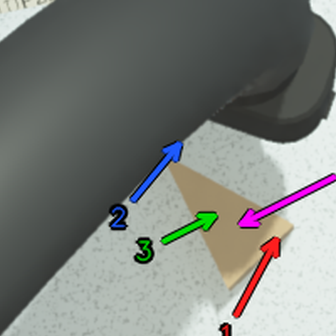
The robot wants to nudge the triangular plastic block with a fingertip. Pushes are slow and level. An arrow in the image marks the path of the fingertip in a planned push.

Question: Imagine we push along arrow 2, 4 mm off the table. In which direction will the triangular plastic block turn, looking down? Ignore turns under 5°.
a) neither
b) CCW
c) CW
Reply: c
